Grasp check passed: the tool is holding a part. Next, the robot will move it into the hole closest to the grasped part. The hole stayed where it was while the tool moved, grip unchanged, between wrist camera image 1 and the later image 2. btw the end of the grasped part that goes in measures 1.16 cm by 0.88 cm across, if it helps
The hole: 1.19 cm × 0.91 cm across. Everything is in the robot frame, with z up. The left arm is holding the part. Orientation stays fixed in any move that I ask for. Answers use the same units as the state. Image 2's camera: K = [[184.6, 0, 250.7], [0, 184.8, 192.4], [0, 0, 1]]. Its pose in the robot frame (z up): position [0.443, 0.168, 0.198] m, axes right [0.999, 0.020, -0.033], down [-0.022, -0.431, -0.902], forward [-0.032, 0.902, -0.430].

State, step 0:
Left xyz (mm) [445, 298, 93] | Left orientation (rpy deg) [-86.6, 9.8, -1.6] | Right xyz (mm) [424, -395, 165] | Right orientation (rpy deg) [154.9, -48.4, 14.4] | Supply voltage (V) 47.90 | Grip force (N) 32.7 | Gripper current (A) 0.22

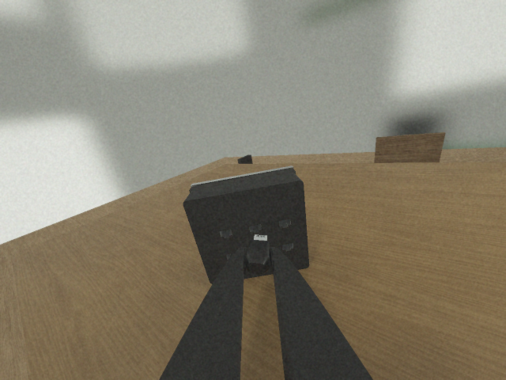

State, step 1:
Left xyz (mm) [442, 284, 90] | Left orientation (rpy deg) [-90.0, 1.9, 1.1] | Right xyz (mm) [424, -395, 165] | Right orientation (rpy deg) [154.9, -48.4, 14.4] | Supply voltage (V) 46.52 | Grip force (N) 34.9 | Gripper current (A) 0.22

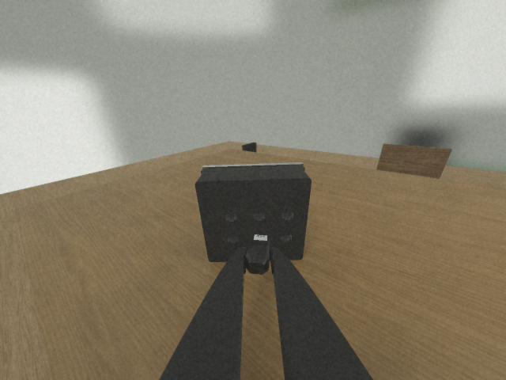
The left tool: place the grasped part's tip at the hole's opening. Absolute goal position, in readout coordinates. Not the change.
[441, 313, 95]
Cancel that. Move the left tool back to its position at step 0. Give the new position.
[445, 298, 93]
